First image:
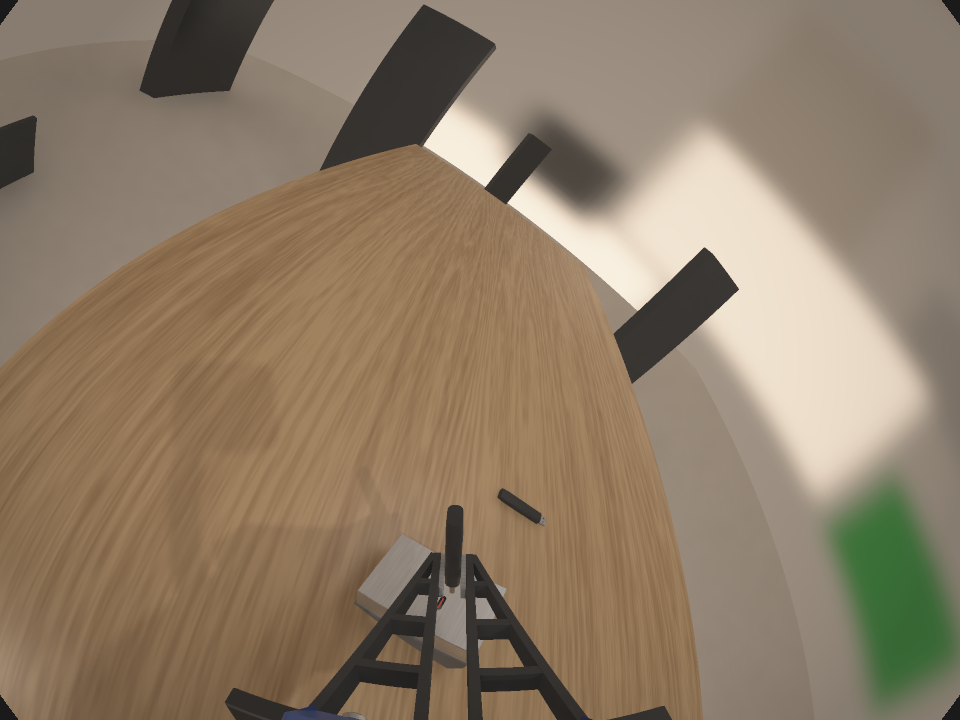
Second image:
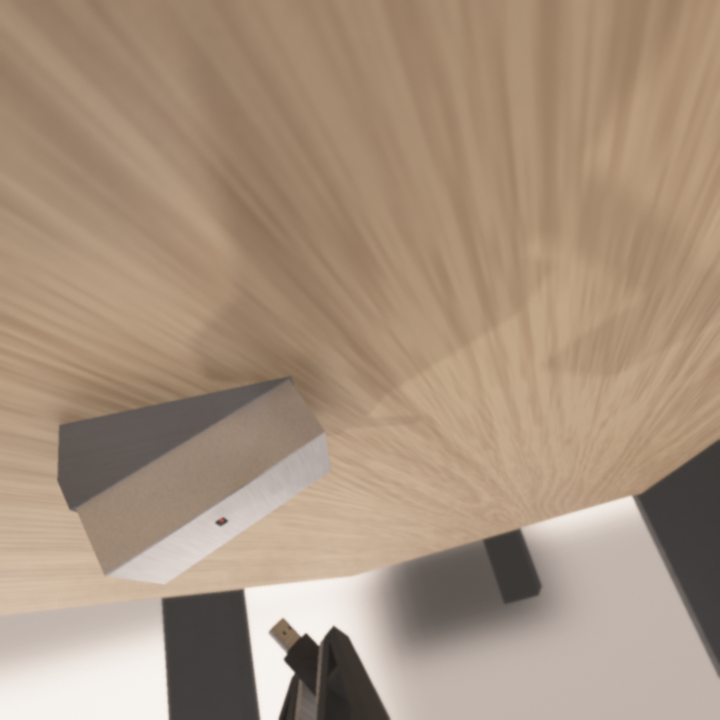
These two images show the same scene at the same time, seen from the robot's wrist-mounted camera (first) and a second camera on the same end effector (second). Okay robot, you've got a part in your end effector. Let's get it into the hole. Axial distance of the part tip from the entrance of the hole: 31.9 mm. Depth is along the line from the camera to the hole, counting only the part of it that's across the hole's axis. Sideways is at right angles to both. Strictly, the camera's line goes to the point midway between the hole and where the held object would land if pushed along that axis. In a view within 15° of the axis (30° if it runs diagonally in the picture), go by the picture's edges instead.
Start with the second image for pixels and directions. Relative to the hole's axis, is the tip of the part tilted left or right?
left

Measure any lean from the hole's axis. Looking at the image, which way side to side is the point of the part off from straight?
Left

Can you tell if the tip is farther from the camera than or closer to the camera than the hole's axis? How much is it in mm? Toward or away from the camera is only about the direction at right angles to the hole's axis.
closer, 4.0 mm

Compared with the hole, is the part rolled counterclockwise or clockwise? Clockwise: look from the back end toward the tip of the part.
counterclockwise

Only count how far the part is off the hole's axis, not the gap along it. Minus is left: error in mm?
-0.7 mm

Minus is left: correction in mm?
0.7 mm

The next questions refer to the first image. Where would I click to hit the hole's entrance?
(440, 602)

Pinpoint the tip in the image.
(452, 585)

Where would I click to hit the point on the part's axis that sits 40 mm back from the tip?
(454, 529)

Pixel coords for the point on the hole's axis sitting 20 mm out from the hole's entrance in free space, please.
(449, 588)

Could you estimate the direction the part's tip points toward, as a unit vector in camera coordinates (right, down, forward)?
[-0.07, 0.91, 0.41]

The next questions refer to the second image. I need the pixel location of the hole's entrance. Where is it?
(221, 521)

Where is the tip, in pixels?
(275, 624)

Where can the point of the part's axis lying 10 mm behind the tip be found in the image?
(302, 654)

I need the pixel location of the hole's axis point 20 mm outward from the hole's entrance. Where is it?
(255, 583)

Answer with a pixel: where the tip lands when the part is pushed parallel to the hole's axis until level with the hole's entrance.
(218, 520)

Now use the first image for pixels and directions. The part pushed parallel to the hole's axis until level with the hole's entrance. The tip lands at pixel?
(437, 609)

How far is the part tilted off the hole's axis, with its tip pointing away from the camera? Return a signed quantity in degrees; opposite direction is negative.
0
